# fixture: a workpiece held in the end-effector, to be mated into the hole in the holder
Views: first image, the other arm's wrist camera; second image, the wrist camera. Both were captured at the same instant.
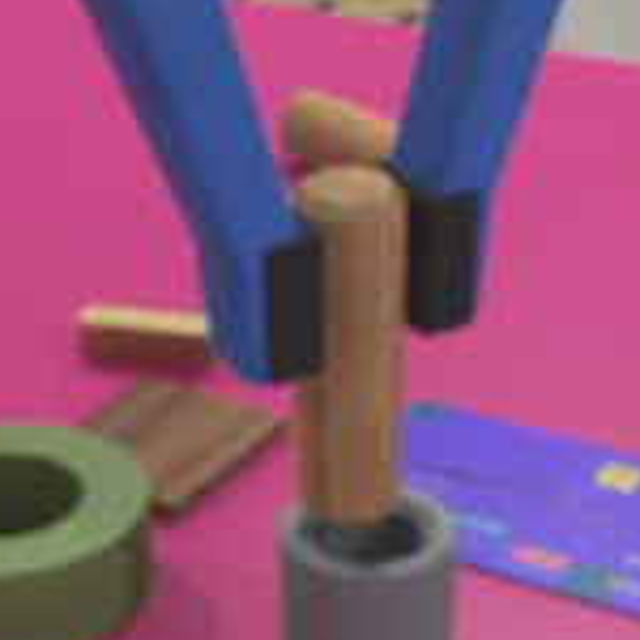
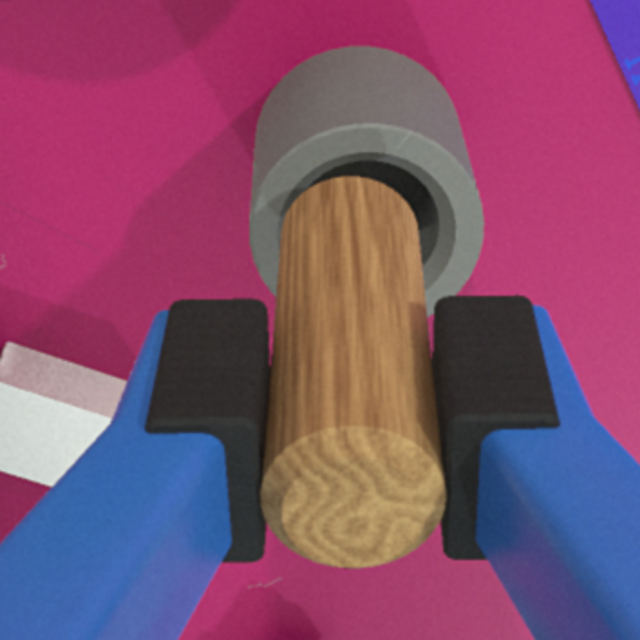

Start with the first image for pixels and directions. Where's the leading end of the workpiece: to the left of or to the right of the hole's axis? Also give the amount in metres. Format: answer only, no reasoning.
0.0033 m left

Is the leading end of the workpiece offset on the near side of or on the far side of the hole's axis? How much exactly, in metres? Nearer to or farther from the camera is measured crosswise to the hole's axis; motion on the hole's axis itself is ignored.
0.0009 m to the far side

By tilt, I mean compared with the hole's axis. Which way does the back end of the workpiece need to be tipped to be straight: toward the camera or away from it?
The back end needs to be tipped away from the camera.

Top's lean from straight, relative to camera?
2° toward the camera.
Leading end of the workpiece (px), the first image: (348, 504)
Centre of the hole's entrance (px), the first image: (368, 526)
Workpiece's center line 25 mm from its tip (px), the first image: (347, 364)
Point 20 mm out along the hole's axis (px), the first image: (369, 416)
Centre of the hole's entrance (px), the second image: (366, 234)
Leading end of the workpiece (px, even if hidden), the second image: (349, 230)
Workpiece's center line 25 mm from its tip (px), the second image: (351, 341)
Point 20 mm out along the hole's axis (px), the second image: (374, 314)
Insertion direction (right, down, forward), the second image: [-0.03, -0.52, 0.85]
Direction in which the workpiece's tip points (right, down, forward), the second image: [-0.01, -0.54, 0.84]
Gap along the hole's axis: 0.0037 m
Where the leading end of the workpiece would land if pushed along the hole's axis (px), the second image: (348, 217)
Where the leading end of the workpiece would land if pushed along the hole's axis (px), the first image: (348, 524)

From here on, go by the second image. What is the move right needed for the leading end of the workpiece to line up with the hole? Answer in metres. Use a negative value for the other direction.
0.0021

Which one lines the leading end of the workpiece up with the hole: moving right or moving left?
Right
